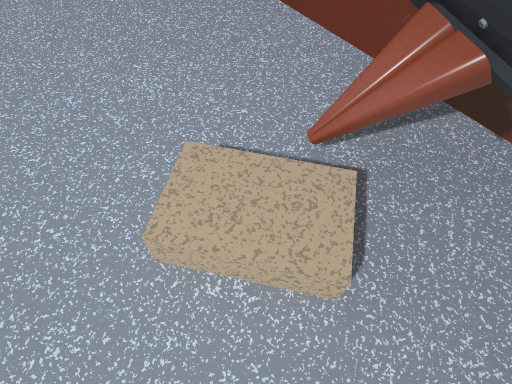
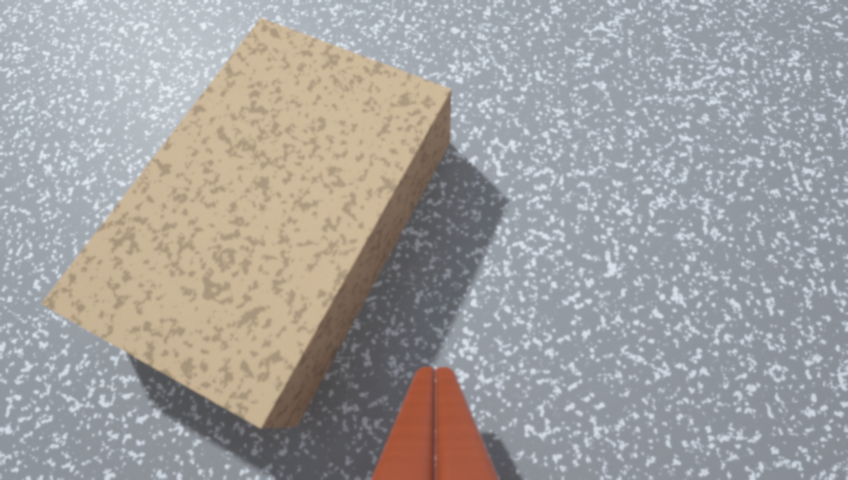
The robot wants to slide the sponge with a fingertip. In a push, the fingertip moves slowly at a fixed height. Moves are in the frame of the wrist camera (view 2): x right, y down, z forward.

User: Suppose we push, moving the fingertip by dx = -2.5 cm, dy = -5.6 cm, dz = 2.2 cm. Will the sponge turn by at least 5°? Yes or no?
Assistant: Yes
